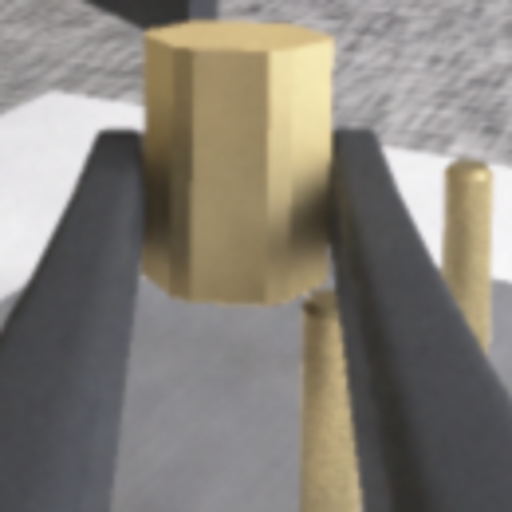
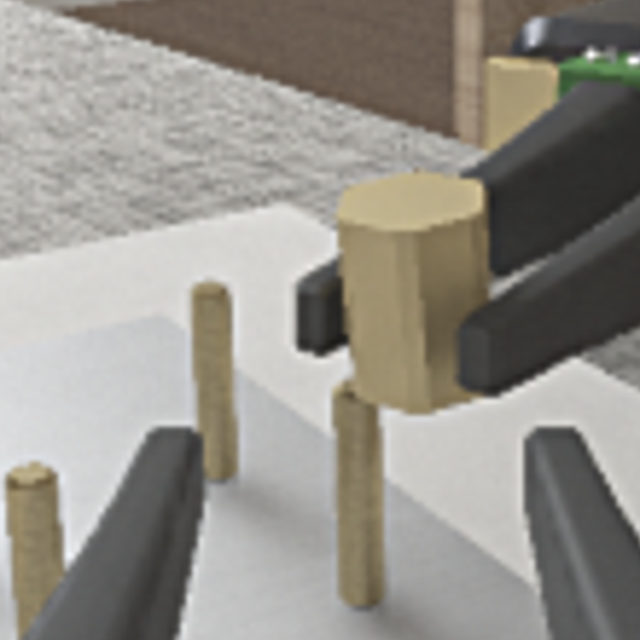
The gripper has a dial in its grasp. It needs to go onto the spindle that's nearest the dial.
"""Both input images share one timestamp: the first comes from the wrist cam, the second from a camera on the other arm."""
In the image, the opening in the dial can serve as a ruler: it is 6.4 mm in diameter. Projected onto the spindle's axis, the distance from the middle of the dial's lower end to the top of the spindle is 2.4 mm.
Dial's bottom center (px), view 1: (234, 277)
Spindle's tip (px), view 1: (332, 298)
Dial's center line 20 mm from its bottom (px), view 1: (238, 68)
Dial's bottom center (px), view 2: (426, 378)
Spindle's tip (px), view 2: (356, 383)
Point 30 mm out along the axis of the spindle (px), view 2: (349, 148)
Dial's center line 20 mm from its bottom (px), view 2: (412, 225)
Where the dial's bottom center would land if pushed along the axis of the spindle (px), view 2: (426, 397)
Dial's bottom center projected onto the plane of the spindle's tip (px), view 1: (234, 301)
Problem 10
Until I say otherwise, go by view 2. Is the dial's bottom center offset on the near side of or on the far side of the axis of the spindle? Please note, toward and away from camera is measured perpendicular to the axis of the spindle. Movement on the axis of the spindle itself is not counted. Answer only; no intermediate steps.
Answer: Near side
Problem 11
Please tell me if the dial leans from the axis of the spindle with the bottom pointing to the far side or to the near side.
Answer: Far side
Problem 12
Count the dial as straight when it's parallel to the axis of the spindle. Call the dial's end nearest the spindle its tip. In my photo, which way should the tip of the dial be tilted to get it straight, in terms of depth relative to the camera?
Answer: Toward the camera
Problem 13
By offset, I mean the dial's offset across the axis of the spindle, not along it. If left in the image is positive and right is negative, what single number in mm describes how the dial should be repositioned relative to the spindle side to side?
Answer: +8.4 mm
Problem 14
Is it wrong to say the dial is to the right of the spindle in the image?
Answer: No
